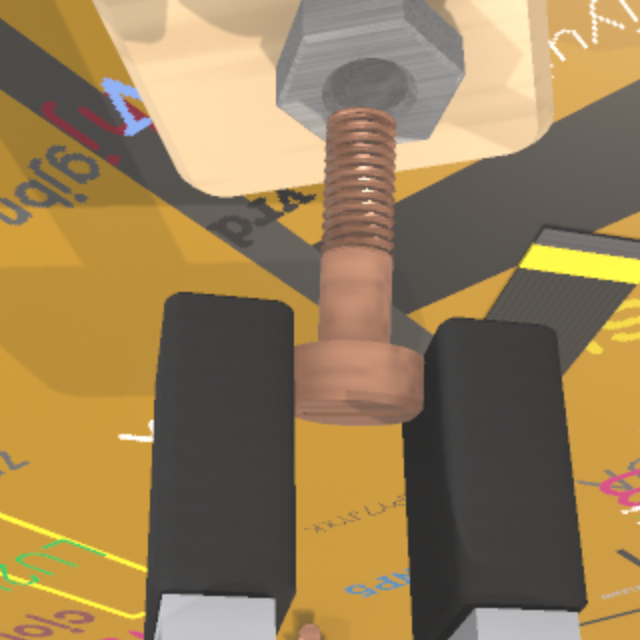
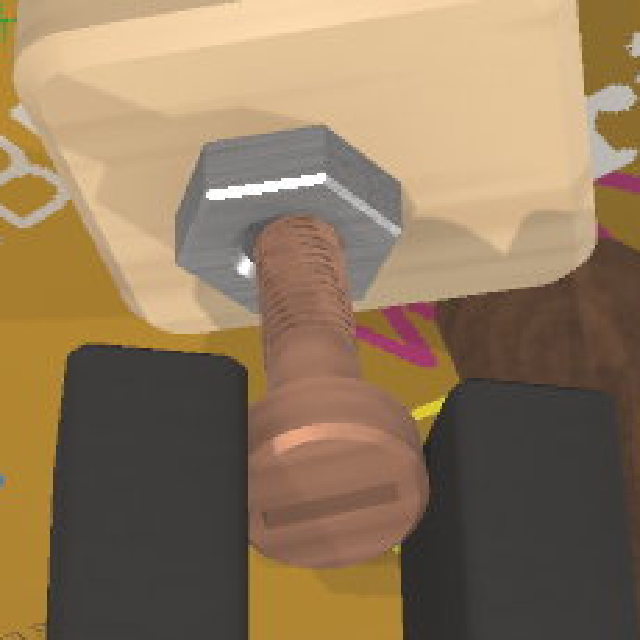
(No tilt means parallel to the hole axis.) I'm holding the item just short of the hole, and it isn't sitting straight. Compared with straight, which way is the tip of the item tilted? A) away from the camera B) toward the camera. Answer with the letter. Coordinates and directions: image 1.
B
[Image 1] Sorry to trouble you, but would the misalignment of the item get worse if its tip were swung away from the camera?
No
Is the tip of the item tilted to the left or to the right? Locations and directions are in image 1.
The tip is tilted to the right.
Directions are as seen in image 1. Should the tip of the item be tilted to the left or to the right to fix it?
The tip should be tilted to the left.
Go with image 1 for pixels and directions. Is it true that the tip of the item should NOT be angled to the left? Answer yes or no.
no
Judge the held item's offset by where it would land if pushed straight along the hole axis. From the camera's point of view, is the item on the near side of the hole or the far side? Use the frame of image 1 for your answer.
The far side.
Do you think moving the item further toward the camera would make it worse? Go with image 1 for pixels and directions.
No
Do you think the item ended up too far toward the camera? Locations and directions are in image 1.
No
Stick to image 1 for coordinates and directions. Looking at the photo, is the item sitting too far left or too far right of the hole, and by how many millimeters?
Too far left, 0.7 mm
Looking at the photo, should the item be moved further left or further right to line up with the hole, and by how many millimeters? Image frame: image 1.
Further right, 0.7 mm
